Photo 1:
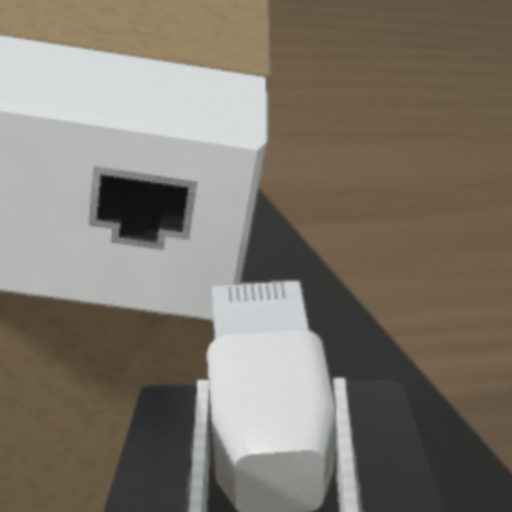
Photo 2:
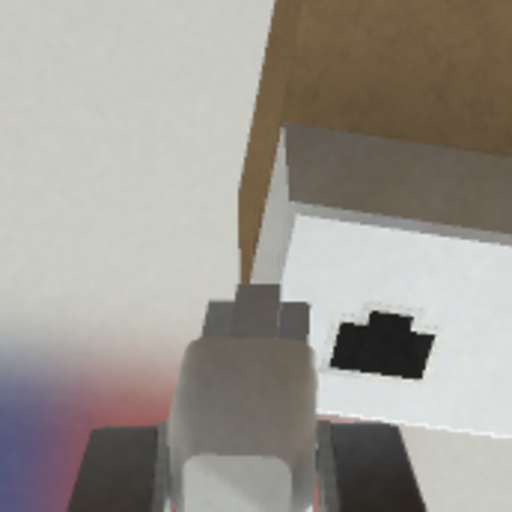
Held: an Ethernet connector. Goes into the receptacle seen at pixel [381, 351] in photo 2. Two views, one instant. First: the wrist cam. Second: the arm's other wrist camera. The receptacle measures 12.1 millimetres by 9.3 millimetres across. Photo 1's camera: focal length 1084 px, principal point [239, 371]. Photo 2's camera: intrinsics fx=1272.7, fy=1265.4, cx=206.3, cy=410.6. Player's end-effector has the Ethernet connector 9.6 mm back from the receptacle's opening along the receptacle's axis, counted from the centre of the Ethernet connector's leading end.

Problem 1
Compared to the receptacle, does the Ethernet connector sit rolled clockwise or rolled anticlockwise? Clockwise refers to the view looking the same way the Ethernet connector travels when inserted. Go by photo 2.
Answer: Anticlockwise

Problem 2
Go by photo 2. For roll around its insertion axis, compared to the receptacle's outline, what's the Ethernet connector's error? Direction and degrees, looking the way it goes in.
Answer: Counterclockwise 11°

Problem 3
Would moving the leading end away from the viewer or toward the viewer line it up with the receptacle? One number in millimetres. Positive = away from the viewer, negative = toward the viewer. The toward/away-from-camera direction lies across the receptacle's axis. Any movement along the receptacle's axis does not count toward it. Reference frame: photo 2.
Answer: 12

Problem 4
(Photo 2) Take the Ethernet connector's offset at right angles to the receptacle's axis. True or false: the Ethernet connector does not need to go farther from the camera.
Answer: False

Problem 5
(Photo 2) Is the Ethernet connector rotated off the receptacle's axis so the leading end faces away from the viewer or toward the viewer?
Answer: Away

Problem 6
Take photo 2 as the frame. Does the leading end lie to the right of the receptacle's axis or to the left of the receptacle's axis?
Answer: Left

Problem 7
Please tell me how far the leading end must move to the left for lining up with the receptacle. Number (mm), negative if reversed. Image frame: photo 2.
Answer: -14

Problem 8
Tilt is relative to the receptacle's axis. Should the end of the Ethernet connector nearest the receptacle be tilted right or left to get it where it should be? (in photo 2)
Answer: left
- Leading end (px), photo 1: [255, 302]
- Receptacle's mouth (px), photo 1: [142, 203]
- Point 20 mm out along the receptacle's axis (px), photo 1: [127, 279]
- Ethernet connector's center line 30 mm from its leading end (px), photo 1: [276, 459]
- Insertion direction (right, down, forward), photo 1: [0.01, -0.59, 0.81]
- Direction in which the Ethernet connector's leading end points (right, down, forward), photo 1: [-0.07, -0.64, 0.76]
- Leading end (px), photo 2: [259, 326]
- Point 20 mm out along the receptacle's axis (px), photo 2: [398, 449]
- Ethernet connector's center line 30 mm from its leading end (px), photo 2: [240, 475]
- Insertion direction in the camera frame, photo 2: [0.02, -0.60, 0.80]
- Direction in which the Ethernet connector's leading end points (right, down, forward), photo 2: [0.10, -0.53, 0.84]
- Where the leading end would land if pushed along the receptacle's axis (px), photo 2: [258, 283]
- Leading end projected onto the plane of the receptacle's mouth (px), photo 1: [255, 266]

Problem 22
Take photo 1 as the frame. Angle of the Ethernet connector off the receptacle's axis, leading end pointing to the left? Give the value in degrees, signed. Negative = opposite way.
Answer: 5

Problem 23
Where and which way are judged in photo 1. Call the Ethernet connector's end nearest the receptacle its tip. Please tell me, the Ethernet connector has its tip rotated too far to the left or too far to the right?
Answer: Too far to the left.
